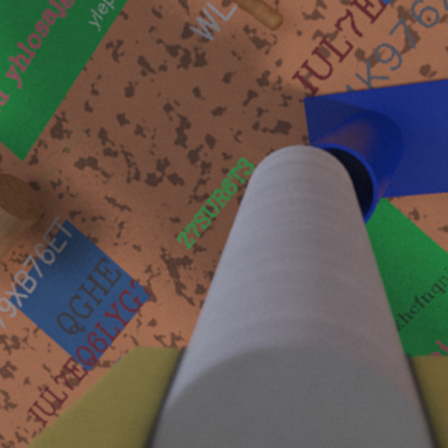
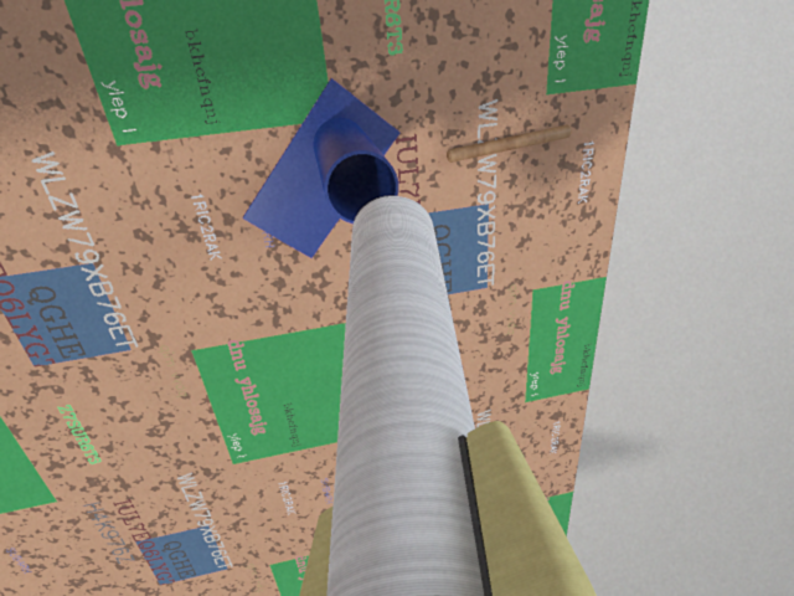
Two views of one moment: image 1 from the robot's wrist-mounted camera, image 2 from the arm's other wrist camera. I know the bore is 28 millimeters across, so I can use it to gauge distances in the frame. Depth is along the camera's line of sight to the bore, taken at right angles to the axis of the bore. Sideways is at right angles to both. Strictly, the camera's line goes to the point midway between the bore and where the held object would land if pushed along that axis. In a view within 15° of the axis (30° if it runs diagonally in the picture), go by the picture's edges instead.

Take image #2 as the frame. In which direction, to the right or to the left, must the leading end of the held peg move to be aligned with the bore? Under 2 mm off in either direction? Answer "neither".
Left

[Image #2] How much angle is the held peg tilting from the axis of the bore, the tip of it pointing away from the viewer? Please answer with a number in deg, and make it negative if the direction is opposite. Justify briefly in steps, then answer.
Tip at (393, 233)
50 mm back along its center line: (399, 331)
If it were straight, that would be at (431, 304)
The difference has a component of 11.7 px away from the viewer
At about 3.28 px/mm, that's 11.7 / 3.28 = 3.6 mm
Its rear end leans asin(3.6 / 50) = 4° that way, so its tip points toward the viewer
Final answer: -4

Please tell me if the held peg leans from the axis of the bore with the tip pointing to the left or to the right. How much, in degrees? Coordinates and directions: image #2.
Right, 12°

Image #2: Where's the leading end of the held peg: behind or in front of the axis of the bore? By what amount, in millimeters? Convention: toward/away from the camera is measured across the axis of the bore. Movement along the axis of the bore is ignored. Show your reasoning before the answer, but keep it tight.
Image #2: tip at (393, 233), bore at (362, 189)
Image #1: tip at (300, 198), bore at (329, 191)
Let g be the gap along the axis, d the offset away from image #2's camera, and s the offset to the right in image #2
s ≈ 2.4 mm
In image #2 it looks 17.8 mm out along the axis: 0.3 g + 0.95 d - 0.02 s = 17.8
In image #1 it looks 6.3 mm out along the axis: 0.29 g - 0.9 d + 0.34 s = 6.3
Solving: g = 39.0 mm, d = 6.5 mm
Final answer: Behind, 6.5 mm
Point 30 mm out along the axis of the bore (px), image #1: (308, 215)
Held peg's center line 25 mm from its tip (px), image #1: (299, 224)
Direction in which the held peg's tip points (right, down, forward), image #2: [-0.04, -0.61, 0.79]
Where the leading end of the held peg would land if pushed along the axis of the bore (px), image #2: (374, 199)
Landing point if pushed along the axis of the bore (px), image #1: (329, 169)
